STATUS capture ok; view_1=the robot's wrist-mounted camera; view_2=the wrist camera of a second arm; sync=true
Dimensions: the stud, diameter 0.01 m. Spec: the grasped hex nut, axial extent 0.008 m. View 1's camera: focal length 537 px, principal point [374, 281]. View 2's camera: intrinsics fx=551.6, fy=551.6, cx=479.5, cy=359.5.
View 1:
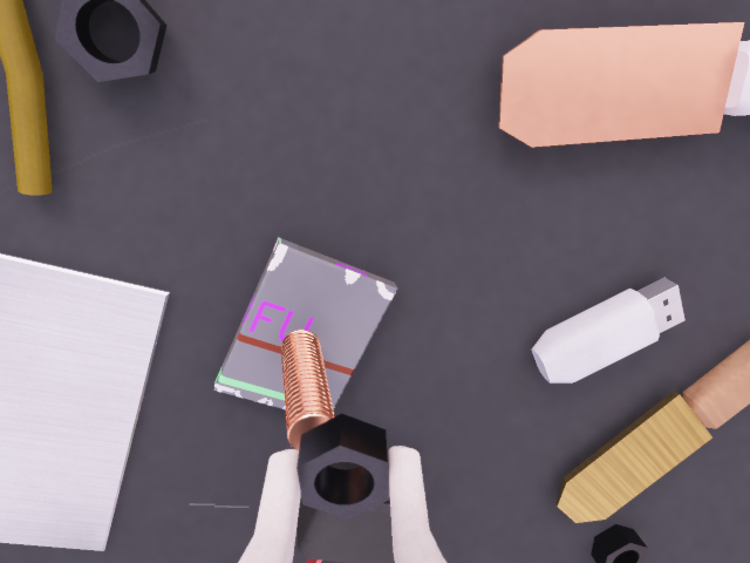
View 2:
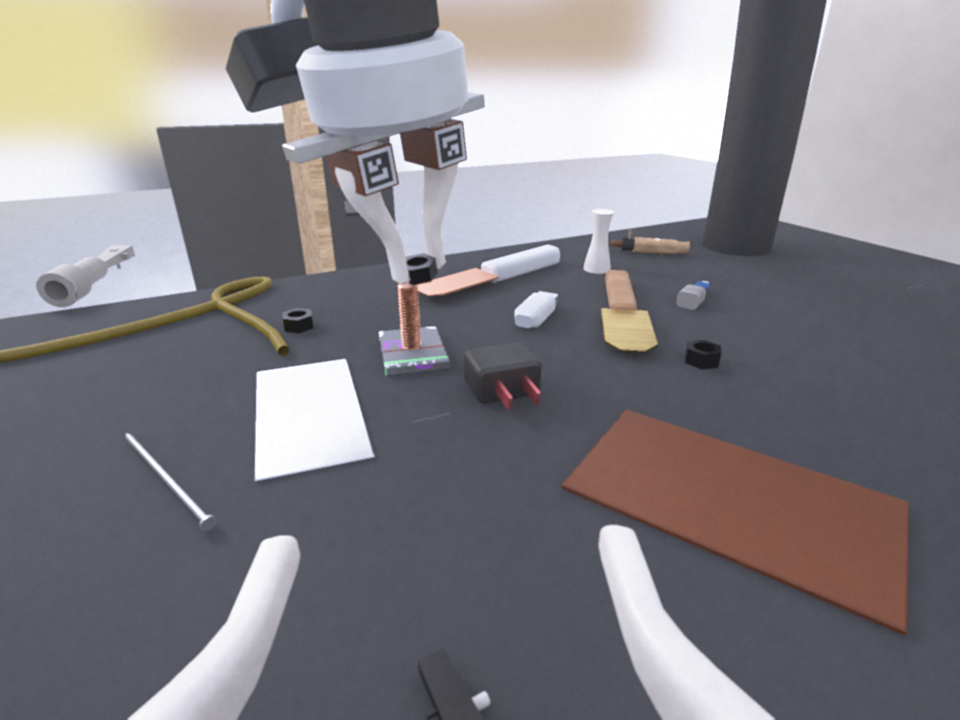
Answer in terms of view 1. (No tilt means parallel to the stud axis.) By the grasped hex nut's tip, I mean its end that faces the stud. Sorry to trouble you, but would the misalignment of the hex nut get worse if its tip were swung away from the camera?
No
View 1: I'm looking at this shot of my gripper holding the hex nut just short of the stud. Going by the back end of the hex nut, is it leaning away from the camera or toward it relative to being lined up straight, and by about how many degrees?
Away from the camera, 1.9°
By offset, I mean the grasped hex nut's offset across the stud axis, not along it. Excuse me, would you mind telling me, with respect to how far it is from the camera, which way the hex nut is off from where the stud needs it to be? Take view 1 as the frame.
Too far from the camera
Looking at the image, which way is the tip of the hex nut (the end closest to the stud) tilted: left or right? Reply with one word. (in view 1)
right
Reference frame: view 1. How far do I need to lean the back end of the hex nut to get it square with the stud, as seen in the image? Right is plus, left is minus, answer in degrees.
10.0°
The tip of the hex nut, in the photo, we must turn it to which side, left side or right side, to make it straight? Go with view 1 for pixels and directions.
left
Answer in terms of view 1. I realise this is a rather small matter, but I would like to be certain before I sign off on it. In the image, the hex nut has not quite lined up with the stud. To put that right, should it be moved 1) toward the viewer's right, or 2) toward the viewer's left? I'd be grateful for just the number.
2
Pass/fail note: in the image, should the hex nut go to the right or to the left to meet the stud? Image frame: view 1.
To the left
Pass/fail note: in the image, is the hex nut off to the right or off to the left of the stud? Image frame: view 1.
Off to the right
